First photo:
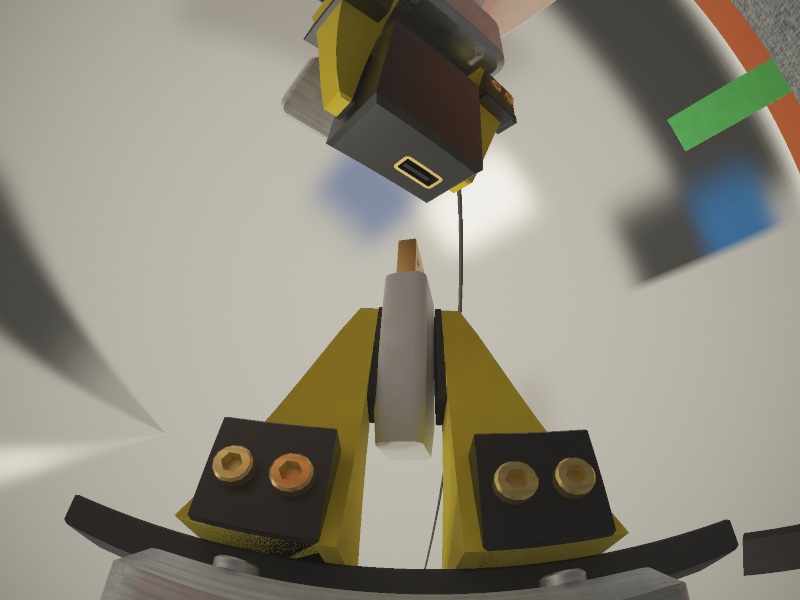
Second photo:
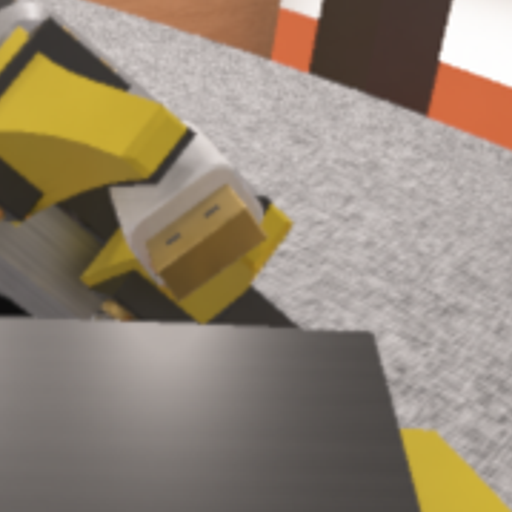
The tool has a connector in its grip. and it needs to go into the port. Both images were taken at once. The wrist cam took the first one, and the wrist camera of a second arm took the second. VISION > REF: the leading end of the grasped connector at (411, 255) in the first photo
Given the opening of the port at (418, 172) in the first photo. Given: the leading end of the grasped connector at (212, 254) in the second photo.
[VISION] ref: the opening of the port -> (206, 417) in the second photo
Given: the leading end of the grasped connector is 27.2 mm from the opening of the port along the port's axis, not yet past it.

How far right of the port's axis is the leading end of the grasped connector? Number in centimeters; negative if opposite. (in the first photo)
0.0
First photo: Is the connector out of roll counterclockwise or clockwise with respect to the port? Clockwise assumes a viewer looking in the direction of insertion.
clockwise
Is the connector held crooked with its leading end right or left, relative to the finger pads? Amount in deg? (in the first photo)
0 degrees
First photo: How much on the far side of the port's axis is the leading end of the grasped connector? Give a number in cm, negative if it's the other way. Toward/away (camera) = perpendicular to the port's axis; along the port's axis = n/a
0.2
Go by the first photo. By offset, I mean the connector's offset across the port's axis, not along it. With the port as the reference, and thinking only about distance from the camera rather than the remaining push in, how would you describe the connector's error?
Further from the camera than the target
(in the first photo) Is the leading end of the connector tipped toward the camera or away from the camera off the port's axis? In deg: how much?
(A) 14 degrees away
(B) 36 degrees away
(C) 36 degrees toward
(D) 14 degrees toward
A
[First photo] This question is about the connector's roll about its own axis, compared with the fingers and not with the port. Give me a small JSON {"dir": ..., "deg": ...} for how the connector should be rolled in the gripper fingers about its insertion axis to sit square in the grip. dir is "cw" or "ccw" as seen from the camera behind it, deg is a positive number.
{"dir": "cw", "deg": 12}
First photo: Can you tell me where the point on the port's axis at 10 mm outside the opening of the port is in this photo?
(415, 199)
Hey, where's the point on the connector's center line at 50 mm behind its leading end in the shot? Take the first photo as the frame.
(404, 451)
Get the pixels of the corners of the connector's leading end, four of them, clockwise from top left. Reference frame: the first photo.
(398, 239), (416, 237), (424, 270), (407, 271)
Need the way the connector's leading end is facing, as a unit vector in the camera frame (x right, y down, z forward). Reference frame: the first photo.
[0.04, -0.79, 0.61]
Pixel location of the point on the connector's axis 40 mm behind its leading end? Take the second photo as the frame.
(166, 178)
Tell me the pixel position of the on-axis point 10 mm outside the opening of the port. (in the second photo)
(203, 352)
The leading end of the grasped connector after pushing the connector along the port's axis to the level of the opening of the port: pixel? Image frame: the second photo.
(222, 407)
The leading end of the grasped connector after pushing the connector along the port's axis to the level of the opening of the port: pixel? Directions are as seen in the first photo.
(419, 176)
